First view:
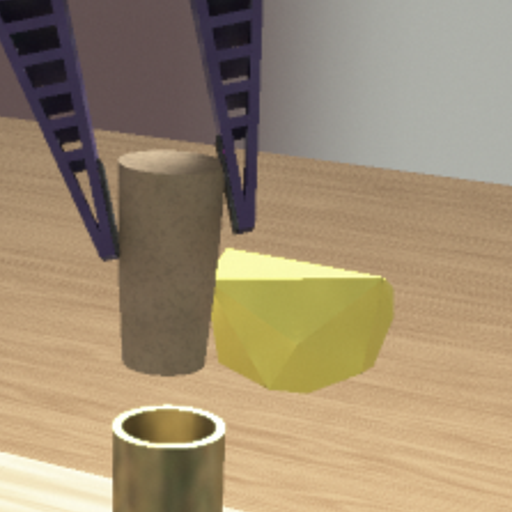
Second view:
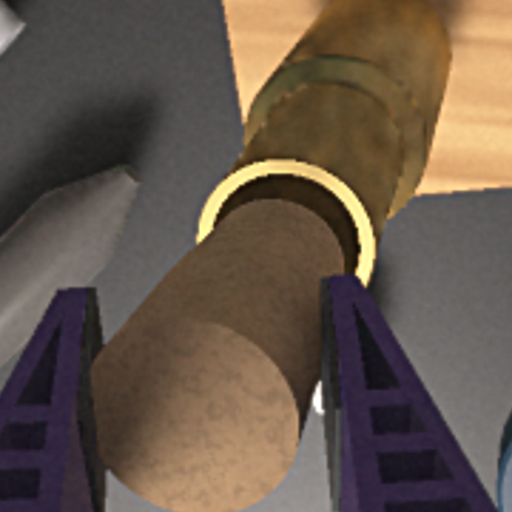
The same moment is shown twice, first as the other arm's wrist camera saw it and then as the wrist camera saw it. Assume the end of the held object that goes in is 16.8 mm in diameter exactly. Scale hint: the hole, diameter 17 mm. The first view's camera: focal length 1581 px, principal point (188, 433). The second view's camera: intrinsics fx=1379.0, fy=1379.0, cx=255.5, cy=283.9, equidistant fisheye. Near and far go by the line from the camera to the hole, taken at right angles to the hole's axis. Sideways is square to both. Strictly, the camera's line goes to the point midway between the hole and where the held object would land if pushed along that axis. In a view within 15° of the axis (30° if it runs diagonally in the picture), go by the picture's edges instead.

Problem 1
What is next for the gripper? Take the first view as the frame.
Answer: Shift the held object 1.2 mm right and 2.7 mm away from the camera. Then slide it straight in.
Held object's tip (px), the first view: (163, 361)
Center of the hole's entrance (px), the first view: (169, 426)
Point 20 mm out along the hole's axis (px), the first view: (171, 318)
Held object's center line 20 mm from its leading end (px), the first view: (168, 248)
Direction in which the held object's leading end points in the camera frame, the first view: [-0.05, 0.93, 0.38]
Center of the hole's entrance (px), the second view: (285, 245)
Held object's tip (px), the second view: (275, 265)
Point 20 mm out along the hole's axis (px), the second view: (250, 315)
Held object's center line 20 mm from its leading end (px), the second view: (230, 345)
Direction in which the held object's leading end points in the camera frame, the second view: [0.21, -0.37, 0.91]
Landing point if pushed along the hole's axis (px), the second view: (296, 223)
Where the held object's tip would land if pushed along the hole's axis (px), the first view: (162, 431)
